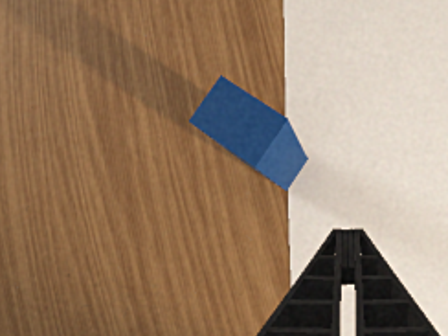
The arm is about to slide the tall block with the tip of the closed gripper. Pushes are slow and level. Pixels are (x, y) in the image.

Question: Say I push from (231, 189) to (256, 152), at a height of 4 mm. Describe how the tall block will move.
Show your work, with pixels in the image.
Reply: In the image, it goes mostly up.
The center of mass is at (259, 143). Projected to the push's height, it's at (273, 158).
The push's line passes left of the center of mass.
Pushing up, left of the center of mass, turns it clockwise.
Answer: It slides, and turns clockwise by about 25° (seen from above).
